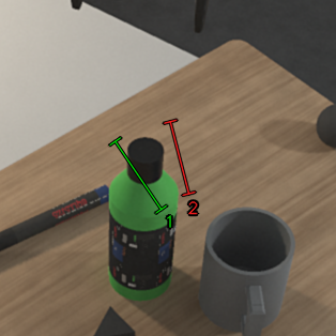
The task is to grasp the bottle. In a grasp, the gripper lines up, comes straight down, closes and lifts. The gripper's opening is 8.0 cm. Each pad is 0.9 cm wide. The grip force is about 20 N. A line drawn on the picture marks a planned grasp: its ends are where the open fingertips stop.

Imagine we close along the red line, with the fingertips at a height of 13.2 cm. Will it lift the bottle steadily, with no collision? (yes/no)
no
